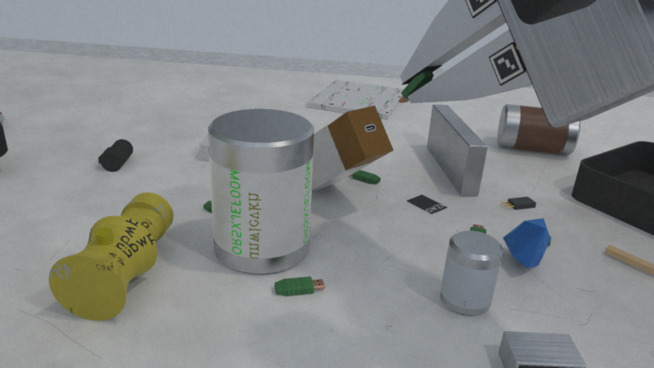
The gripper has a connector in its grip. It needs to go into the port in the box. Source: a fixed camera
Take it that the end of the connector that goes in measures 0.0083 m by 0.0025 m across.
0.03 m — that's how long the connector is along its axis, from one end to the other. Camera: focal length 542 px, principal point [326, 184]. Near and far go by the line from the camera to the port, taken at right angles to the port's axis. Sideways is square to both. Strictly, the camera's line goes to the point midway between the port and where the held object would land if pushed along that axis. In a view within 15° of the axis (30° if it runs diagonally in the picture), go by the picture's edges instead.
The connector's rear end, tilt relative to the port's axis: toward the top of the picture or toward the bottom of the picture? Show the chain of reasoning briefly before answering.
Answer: Tip at [403, 101]
20 mm back along its center line: [419, 83]
If it were straight, that would be at [423, 88]
The difference has a component of 6.1 px toward the top of the picture
At about 1.59 px/mm, that's 6.1 / 1.59 = 3.8 mm
Its rear end leans asin(3.8 / 20) = 11° that way, so its tip points toward the bottom of the picture
Final answer: Up

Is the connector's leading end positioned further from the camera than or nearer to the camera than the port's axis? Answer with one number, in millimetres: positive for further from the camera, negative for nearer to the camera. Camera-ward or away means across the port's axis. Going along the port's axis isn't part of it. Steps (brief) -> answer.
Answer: Tip at [403, 101], port at [370, 127]
Gap along the axis ≈ 40.1 mm
Pushed straight in, it lands at [367, 124]
Its miss has a component of 0.4 px nearer to the camera
Scale that way ≈ 1.01 px/mm
Offset = 0.4 / 1.01 = 0.4 mm
Final answer: -0.4

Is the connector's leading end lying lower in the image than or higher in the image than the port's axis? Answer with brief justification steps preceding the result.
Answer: Tip at [403, 101], port at [370, 127]
Gap along the axis ≈ 40.1 mm
Pushed straight in, it lands at [367, 124]
Its miss has a component of 4.6 px toward the top of the picture
Scale that way ≈ 1.39 px/mm
Offset = 4.6 / 1.39 = 3.3 mm
Final answer: Higher
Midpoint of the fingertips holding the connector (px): [411, 89]
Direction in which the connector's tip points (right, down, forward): [-0.41, 0.45, 0.79]
